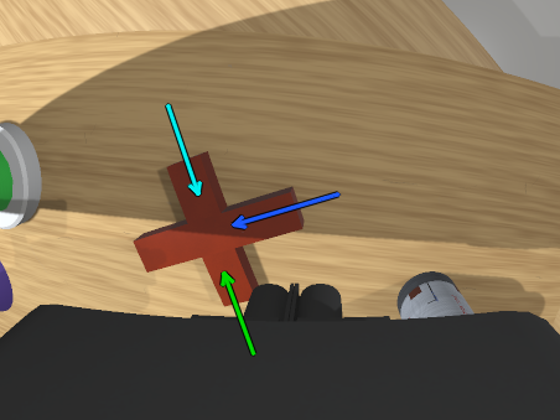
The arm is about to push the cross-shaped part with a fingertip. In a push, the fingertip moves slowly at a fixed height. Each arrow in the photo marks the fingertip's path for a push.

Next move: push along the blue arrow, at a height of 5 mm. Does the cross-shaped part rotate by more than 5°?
No
